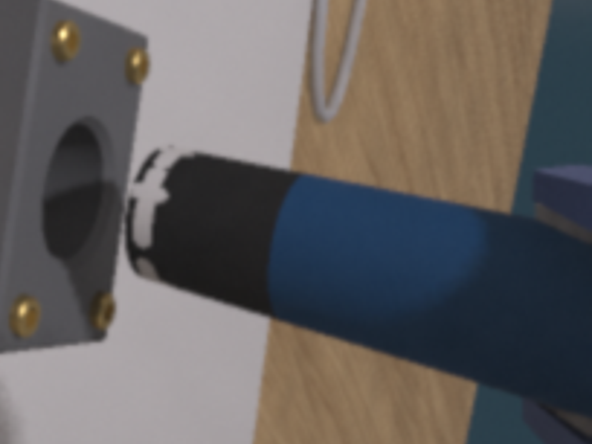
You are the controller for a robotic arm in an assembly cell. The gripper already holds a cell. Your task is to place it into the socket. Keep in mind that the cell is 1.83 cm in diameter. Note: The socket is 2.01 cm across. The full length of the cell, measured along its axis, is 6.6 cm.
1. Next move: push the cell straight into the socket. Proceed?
Yes. It's lined up and straight, so push it straight in.
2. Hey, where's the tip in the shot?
(154, 211)
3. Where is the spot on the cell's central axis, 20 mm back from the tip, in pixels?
(328, 255)
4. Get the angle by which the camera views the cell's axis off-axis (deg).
68
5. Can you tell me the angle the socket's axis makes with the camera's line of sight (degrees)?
66
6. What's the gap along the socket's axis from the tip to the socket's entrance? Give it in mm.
10.1 mm
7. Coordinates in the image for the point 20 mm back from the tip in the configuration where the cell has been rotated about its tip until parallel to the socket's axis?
(330, 250)
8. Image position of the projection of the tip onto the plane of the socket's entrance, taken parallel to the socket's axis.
(80, 195)
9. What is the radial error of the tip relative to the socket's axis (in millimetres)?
0.3
